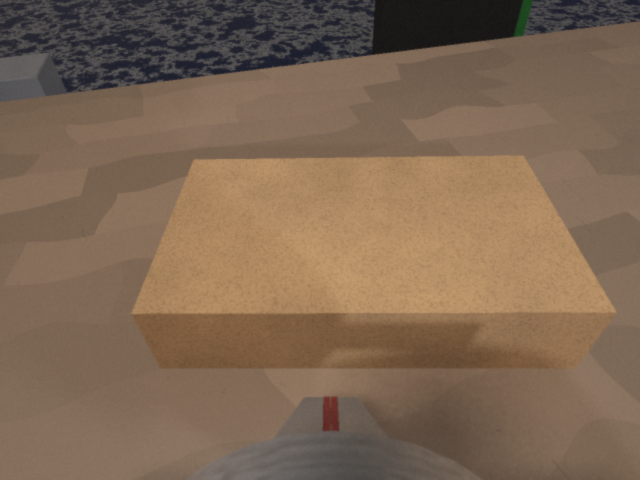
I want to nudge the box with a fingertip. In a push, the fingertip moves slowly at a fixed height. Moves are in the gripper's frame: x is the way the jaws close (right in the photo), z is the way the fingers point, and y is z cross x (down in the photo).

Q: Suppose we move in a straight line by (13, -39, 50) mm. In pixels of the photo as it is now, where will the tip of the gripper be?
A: (363, 244)

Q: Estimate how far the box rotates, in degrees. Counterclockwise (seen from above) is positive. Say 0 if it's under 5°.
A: 0
